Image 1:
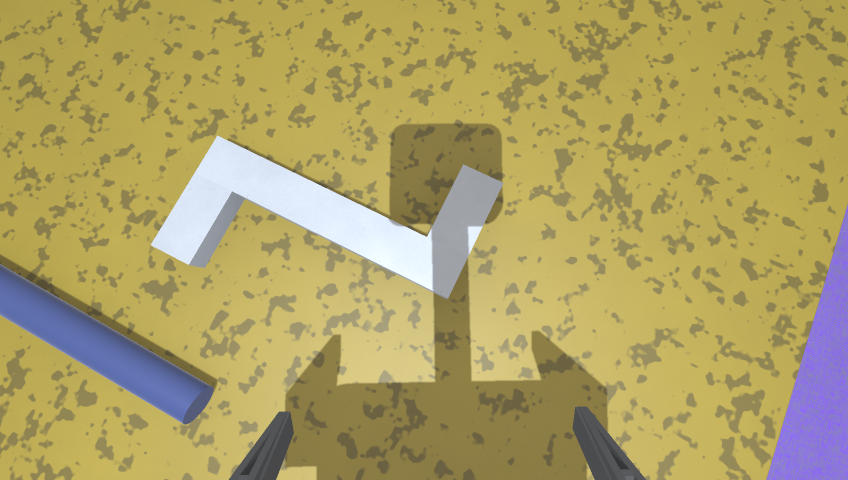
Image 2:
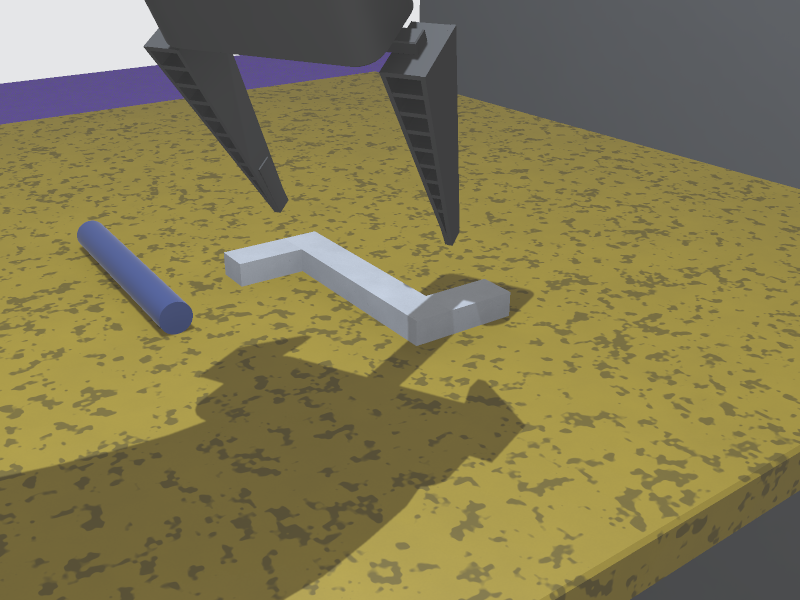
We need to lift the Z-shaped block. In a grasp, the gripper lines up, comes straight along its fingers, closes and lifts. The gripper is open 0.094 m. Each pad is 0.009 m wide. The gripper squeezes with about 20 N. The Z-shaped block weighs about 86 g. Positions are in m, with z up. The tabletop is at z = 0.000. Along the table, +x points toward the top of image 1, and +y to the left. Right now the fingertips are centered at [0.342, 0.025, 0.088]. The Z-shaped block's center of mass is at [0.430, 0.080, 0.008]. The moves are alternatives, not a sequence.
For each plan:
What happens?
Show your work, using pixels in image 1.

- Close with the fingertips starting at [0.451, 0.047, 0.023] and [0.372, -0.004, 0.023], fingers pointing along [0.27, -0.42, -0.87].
Open fingertips: [389, 171] and [488, 323]
Their height above the table: 0.023 m
Way in: clear.
Between the pads: nothing. They close 0.006 m short of it.
Answer: The fingers miss it, and close on air.

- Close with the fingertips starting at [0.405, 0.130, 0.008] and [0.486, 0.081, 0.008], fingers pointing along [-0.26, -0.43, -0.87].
Open fingertips: [240, 261] and [334, 124]
Their height above the table: 0.008 m
Way in: clear.
The fingers overlap it by 0.011 m from their tips.
Width at the pads: 0.024 m
Once gripped, the pads press on it head-on.
Weight: about 86 g
Center of mass: [331, 217]
The pads can hold that.
Answer: It's held firmly, and lifts cleanly.

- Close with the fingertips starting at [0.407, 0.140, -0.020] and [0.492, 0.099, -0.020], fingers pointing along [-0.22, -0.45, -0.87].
Open fingertips: [245, 263] and [316, 134]
Their height above the table: -0.020 m
Way in: a finger hits the Z-shaped block at [175, 237].
Answer: A finger hits the Z-shaped block on the way in.

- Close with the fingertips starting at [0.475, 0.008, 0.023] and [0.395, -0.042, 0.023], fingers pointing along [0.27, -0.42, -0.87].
Open fingertips: [461, 130] and [563, 276]
Their height above the table: 0.023 m
Way in: clear.
Between the pads: nothing. They close 0.006 m short of it.
Answer: The fingers miss it, and close on air.

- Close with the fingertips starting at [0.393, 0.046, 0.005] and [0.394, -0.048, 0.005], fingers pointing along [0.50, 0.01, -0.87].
Open fingertips: [392, 284] and [563, 281]
Their height above the table: 0.005 m
Way in: clear.
The fingers overlap it by 0.013 m from their tips.
They only catch its edge, so the first finger pushes it aside.
Answer: A finger catches its edge, and pushes it aside.

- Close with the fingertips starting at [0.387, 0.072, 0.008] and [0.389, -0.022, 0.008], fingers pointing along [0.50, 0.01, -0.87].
Open fingertips: [343, 294] and [516, 290]
Their height above the table: 0.008 m
Way in: clear.
The fingers overlap it by 0.008 m from their tips.
They meet a corner or a slope.
That's too steep for friction to hold.
Answer: It slips out as the fingers close.

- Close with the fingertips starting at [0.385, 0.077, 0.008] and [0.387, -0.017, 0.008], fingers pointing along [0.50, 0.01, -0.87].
Open fingertips: [335, 298] and [508, 295]
Their height above the table: 0.008 m
Way in: clear.
The fingers overlap it by 0.007 m from their tips.
They only catch its edge, so the first finger pushes it aside.
Answer: A finger catches its edge, and pushes it aside.

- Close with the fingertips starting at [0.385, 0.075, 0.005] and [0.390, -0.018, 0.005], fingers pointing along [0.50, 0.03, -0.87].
Open fingertips: [338, 299] and [509, 288]
Their height above the table: 0.005 m
Way in: clear.
The fingers overlap it by 0.011 m from their tips.
They only catch its edge, so the first finger pushes it aside.
Answer: A finger catches its edge, and pushes it aside.
